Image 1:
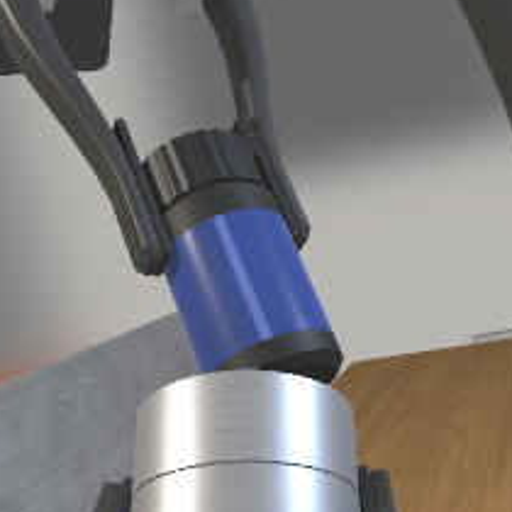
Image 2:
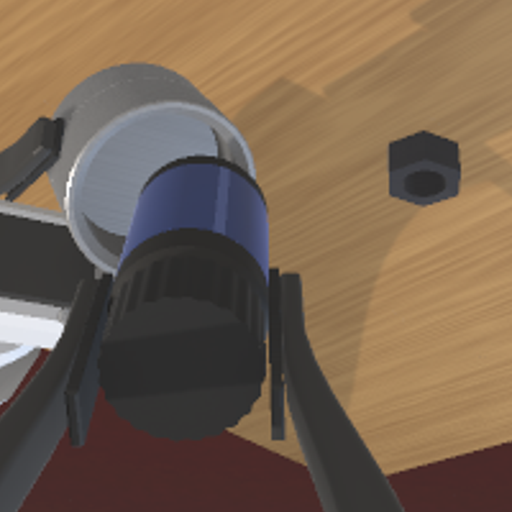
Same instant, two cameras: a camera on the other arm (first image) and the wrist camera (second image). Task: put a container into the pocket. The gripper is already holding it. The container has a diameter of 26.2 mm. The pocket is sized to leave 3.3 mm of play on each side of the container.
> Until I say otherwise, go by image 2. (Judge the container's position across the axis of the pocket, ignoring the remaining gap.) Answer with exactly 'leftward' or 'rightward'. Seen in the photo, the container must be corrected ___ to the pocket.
leftward
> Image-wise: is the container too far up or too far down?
Too far down
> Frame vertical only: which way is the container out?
Toward the bottom
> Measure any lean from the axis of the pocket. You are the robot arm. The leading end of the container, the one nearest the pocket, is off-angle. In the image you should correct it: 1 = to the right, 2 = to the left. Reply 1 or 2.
2
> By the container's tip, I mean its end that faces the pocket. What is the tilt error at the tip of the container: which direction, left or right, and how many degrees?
Right, 21°
